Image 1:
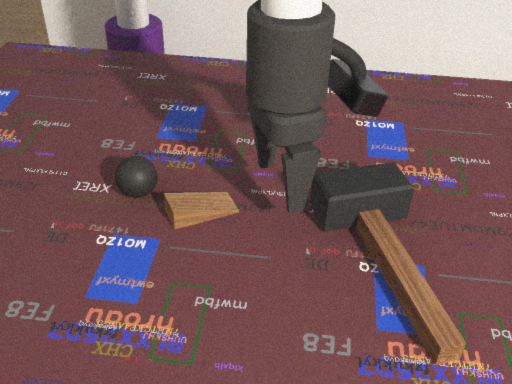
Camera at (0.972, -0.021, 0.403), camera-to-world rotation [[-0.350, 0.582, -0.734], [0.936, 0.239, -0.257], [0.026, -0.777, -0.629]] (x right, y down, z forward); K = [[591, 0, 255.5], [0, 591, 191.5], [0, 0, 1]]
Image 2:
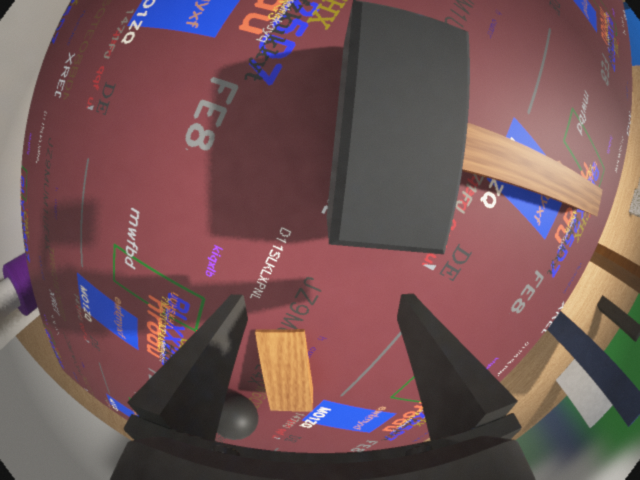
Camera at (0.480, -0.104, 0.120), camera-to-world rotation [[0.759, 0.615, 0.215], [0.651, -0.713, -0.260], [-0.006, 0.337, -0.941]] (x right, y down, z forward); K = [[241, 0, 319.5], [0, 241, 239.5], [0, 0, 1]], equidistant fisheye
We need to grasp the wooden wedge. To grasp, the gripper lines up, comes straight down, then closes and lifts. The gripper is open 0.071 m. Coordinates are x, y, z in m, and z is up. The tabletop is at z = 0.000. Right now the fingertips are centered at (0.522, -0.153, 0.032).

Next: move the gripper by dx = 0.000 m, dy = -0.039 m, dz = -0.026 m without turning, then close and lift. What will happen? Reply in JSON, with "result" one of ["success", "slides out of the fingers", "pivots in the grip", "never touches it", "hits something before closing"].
{"result": "never touches it"}

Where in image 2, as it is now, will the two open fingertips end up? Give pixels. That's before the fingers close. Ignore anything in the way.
(225, 318) and (337, 322)
